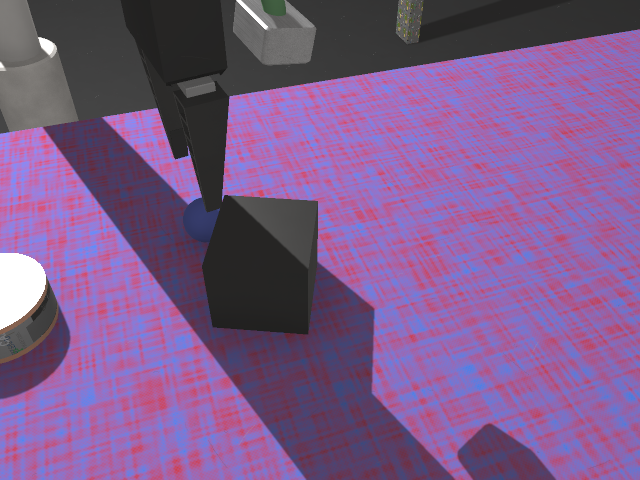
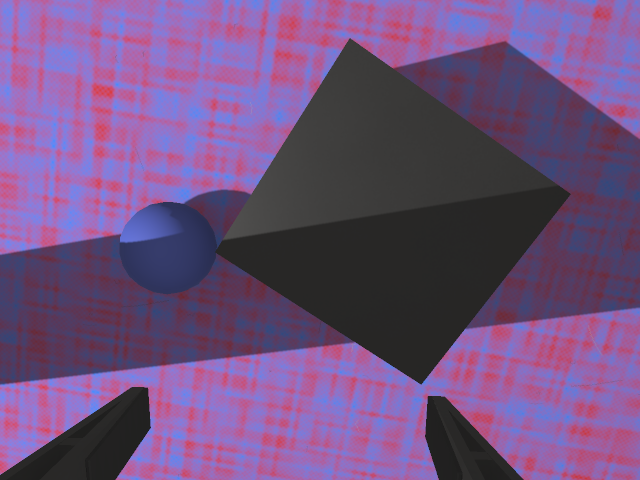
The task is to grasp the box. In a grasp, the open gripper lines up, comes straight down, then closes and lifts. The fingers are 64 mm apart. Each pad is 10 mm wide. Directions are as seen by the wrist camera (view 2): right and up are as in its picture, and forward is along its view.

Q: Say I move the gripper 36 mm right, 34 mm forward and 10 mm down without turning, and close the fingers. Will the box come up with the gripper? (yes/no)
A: no

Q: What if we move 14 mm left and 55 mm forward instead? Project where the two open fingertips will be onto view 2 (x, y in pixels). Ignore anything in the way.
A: (170, 348) and (349, 353)

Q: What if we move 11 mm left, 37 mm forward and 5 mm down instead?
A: (160, 380) and (362, 386)

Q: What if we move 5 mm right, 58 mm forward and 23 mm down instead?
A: (224, 410) and (400, 416)

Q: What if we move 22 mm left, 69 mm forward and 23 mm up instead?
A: (161, 281) and (325, 285)

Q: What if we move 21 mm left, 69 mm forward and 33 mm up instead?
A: (165, 255) and (328, 258)

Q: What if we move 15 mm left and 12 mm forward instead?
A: (111, 390) and (357, 397)
